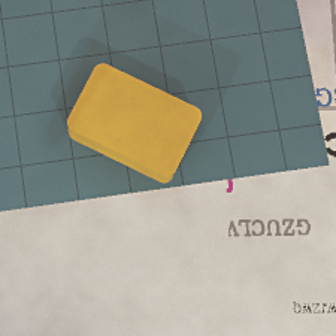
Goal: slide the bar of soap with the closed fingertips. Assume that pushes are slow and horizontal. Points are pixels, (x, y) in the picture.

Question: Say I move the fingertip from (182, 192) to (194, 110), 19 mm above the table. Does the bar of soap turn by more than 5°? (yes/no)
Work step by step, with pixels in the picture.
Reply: In the picture, it goes mostly up.
The center of mass is at (133, 123).
The push's line passes right of the center of mass.
Pushing up, right of the center of mass, turns it counterclockwise.
Answer: yes
